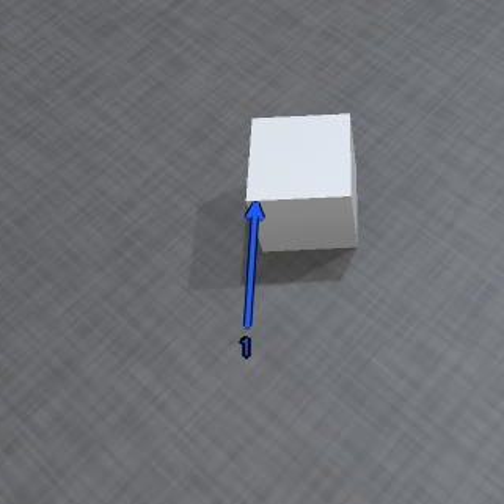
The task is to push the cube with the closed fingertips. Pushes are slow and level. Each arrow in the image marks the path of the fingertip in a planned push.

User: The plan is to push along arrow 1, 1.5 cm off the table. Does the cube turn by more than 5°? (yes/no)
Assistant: yes
